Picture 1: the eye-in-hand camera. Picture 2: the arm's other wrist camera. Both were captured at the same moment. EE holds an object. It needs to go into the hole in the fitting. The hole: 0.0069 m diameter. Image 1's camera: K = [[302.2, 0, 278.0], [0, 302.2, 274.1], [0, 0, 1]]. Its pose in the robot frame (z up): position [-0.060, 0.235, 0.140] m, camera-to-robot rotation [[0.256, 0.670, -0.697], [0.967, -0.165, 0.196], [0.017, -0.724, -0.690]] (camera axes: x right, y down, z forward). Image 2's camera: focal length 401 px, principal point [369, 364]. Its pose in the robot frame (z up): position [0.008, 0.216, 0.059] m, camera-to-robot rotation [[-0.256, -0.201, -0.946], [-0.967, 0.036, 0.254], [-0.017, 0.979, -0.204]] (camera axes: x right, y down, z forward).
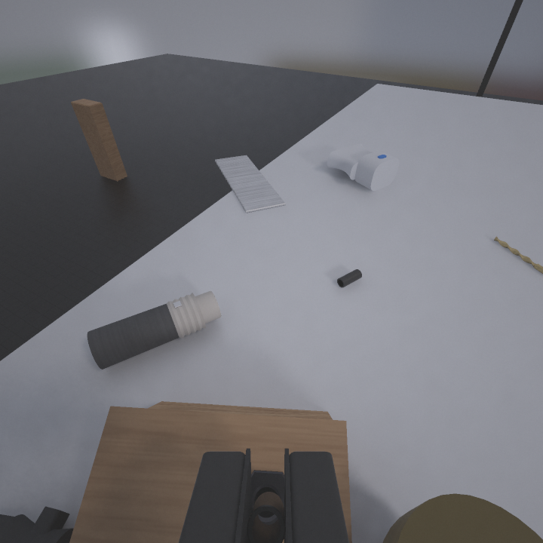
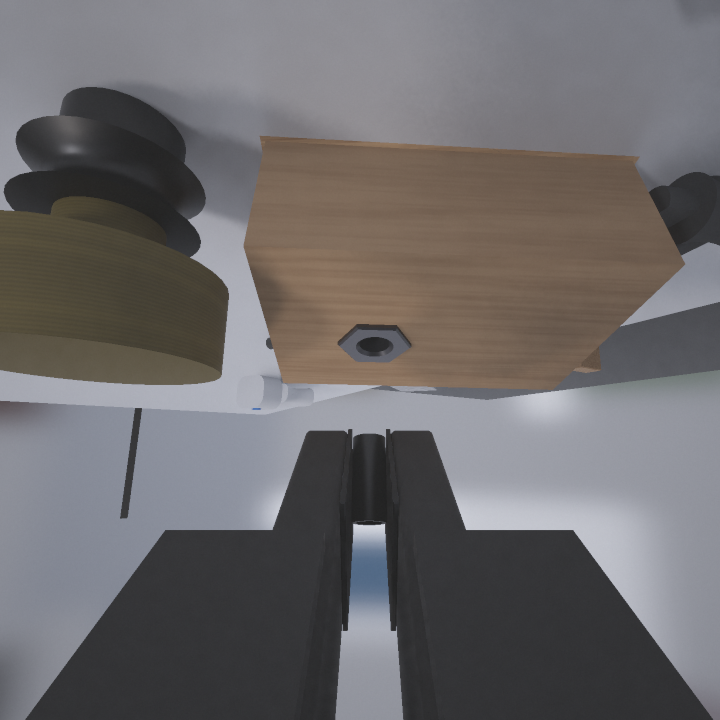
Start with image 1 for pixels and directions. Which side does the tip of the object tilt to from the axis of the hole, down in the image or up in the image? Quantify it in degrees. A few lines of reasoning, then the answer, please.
Tip at [268, 510]
10 mm back along its center line: [267, 520]
If it were straight, that would be at [267, 520]
The difference has a component of 0.0 px down in the image
At about 6.7 px/mm, that's 0.0 / 6.7 = 0.0 mm
Its rear end leans asin(0.0 / 10) = 0° that way
=> 0°
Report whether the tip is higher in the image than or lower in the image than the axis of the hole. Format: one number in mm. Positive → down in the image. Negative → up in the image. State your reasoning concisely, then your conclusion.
Tip at [268, 510], hole at [266, 502]
Gap along the axis ≈ 20.9 mm
Pushed straight in, it lands at [270, 495]
Its miss has a component of 7.2 px up in the image
Scale that way ≈ 4.45 px/mm
Offset = 7.2 / 4.45 = 1.6 mm
=> -1.6
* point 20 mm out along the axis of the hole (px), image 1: [263, 518]
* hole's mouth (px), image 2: [374, 347]
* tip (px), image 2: [369, 438]
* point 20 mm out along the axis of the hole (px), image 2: [375, 431]
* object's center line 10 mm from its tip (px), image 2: [369, 489]
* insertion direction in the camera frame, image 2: [0.00, -0.87, 0.49]
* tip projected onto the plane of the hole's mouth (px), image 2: [369, 350]
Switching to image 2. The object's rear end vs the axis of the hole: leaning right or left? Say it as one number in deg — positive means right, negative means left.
0
